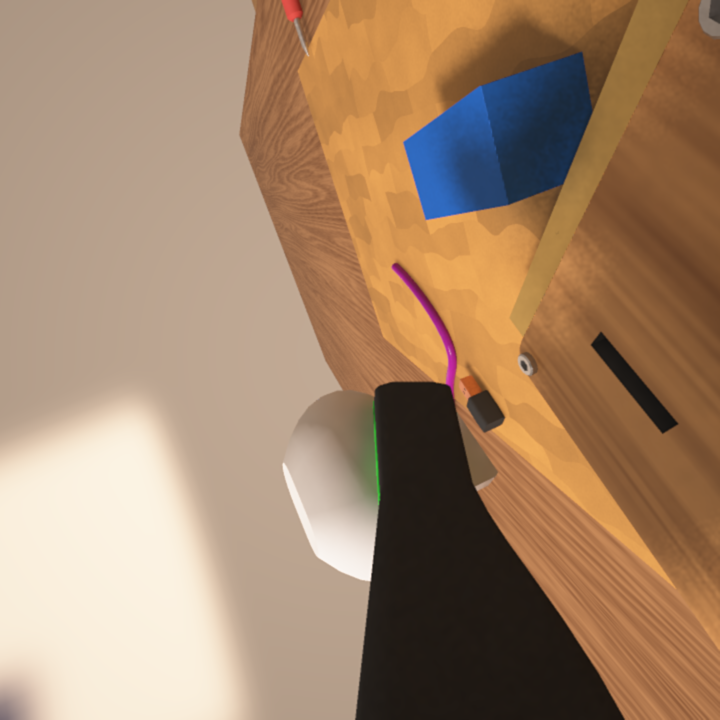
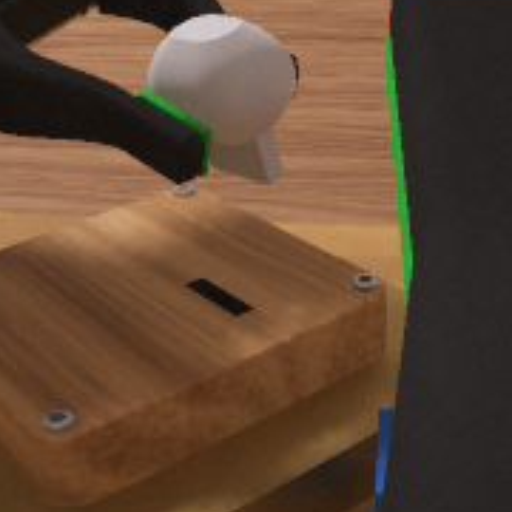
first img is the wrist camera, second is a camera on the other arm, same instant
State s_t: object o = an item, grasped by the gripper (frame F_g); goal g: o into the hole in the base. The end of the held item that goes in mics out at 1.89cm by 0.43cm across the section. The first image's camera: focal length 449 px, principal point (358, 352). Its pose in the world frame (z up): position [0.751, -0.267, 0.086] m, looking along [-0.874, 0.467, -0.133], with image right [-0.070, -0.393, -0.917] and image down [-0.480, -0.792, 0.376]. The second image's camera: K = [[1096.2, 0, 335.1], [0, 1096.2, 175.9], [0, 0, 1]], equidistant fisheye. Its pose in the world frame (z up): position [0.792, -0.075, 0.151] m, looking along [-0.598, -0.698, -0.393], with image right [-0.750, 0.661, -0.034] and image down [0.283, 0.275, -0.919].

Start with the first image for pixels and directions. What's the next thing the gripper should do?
Tilt the item's rear end 12 degrees farther from the camera, pivoting on its tip. Twist it 4 degrees clockwise, as seen from its rear end. Shift the item 3.4 mm down in the image and 7.7 mm closer to the camera. Then guide it straight in.

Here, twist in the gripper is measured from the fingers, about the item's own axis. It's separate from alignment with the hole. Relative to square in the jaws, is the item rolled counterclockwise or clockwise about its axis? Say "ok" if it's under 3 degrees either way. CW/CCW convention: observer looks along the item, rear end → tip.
clockwise

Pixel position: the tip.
(466, 434)

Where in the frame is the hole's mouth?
(630, 381)

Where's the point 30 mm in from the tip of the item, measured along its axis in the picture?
(318, 500)

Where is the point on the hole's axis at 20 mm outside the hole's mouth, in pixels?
(533, 425)

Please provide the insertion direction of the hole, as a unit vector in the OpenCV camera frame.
[0.92, -0.38, 0.13]

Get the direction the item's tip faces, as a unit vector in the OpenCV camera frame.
[0.89, -0.30, 0.33]

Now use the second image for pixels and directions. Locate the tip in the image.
(247, 172)

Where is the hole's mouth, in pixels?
(218, 296)

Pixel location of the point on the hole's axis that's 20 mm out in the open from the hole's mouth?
(211, 214)

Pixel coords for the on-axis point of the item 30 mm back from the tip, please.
(210, 43)

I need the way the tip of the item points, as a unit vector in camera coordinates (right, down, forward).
[0.21, 0.85, 0.48]

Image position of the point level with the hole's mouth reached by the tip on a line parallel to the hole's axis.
(256, 293)

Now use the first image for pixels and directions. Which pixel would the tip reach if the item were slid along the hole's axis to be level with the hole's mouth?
(597, 375)
